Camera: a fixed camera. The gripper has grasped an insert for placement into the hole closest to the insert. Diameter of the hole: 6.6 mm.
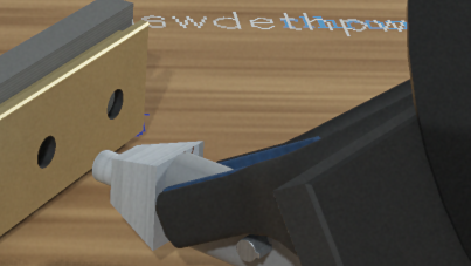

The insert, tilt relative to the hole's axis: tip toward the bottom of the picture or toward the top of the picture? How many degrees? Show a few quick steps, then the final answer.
Tip at (102, 165)
10 mm back along its center line: (143, 181)
If it were straight, that would be at (147, 180)
The difference has a component of 2.5 px toward the bottom of the picture
At about 5.4 px/mm, that's 2.5 / 5.4 = 0.5 mm
Its back end leans asin(0.5 / 10) = 3° that way, so its tip points toward the top of the picture
=> Up, 3°
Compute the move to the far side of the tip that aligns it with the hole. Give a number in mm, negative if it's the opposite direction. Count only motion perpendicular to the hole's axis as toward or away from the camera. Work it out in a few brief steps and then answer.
Tip at (102, 165), hole at (46, 152)
Gap along the axis ≈ 11.7 mm
Pushed straight in, it lands at (50, 148)
Its miss has a component of 2.7 px to the far side
Scale that way ≈ 2.46 px/mm
Offset = 2.7 / 2.46 = 1.1 mm
=> -1.1
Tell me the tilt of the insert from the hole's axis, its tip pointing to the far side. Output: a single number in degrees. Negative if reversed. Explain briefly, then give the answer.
If it were straight, the insert would be seen about 64° from end-on
It's seen about 56° from end-on
Its back end leans 64 - 56 = 8° to the near side, so its tip points to the far side
=> 8
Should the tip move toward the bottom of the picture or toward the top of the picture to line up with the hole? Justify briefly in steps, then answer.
Tip at (102, 165), hole at (46, 152)
Gap along the axis ≈ 11.7 mm
Pushed straight in, it lands at (50, 148)
Its miss has a component of 4.9 px toward the top of the picture
Scale that way ≈ 5.21 px/mm
Offset = 4.9 / 5.21 = 0.9 mm
=> Down
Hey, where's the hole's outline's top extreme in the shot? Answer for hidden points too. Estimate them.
(51, 135)
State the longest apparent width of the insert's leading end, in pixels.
33 px
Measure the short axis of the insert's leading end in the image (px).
18 px
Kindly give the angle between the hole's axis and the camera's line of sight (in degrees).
61°
